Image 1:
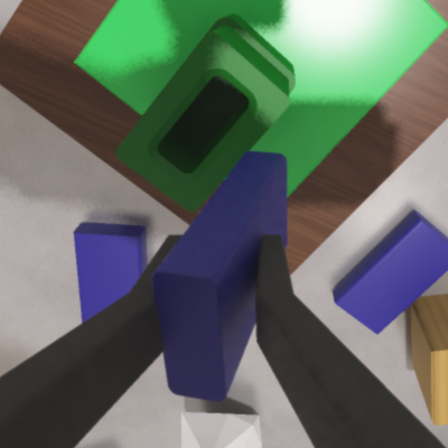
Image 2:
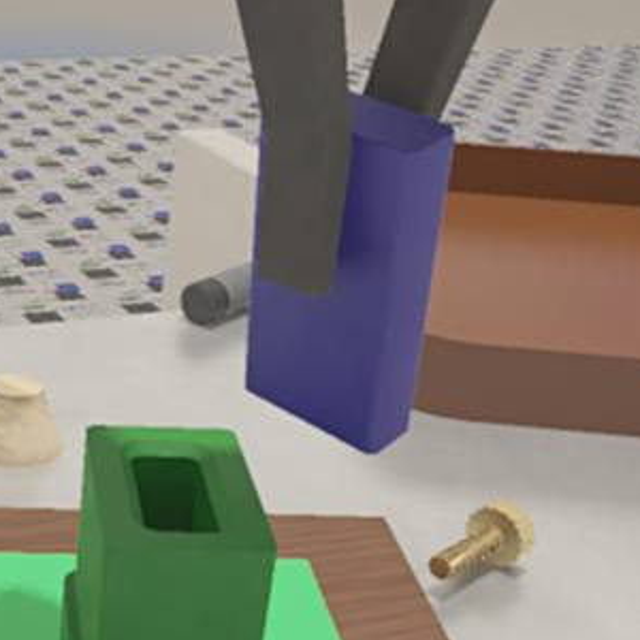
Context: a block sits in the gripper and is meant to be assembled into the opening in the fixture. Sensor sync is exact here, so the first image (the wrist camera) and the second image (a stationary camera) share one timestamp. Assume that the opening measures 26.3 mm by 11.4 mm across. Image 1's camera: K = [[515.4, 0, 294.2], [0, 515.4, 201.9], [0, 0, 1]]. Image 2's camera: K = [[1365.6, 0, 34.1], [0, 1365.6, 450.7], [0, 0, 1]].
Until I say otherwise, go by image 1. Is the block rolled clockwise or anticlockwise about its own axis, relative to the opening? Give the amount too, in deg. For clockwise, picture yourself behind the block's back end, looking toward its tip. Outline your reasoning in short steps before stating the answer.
Across its tip, its midline runs from (245, 199) to (287, 203)
Matched to the opening, that would run from (249, 187) to (282, 215)
So it's rolled about 41° anticlockwise
So: 41° anticlockwise
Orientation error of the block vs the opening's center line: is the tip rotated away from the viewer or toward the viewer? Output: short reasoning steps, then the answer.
If it were straight, the block would be seen about 22° from end-on
It's seen about 31° from end-on
Its back end leans 31 - 22 = 9° away from the viewer, so its tip points toward the viewer
So: toward
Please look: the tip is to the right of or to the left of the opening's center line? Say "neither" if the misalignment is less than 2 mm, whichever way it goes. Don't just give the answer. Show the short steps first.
Tip at (266, 201), opening at (201, 128)
Gap along the axis ≈ 13.6 mm
Pushed straight in, it lands at (267, 181)
Its miss has a component of 79.0 px to the right
Scale that way ≈ 3.97 px/mm
Offset = 79.0 / 3.97 = 19.9 mm
So: right
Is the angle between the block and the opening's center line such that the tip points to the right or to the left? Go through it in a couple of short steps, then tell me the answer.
Tip at (266, 201)
30 mm back along its center line: (226, 274)
If it were straight, that would be at (260, 263)
The difference has a component of 28.4 px to the left
At about 5.45 px/mm, that's 28.4 / 5.45 = 5.2 mm
Its back end leans asin(5.2 / 30) = 10° that way, so its tip points to the right
So: right
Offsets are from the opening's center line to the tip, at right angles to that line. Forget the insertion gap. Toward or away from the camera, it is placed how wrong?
Too far away from the camera
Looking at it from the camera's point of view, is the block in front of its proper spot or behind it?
behind
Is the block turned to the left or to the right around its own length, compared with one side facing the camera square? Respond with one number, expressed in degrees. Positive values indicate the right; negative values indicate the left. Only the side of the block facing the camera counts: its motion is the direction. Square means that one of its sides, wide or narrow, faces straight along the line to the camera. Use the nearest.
-26
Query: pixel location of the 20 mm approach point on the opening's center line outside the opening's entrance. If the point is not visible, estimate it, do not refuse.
(187, 151)
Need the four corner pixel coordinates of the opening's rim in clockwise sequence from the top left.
(216, 72), (252, 103), (187, 180), (151, 152)
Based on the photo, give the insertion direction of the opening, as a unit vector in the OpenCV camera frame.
[-0.02, -0.38, 0.93]
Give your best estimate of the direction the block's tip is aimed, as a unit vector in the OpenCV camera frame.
[0.19, -0.45, 0.87]
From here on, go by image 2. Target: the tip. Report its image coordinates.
(324, 407)
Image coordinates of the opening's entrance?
(174, 483)
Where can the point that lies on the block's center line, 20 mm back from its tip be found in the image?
(336, 296)
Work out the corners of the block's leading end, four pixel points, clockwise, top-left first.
(238, 388), (280, 360), (413, 427), (372, 459)
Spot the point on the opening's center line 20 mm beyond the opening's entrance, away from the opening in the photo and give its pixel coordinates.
(187, 365)
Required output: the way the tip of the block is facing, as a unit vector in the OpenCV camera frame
[0.05, 0.78, 0.63]
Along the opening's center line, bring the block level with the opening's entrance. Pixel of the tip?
(311, 486)
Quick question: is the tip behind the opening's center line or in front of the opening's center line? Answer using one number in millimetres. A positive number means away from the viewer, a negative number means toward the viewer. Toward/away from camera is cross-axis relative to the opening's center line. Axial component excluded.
5.1
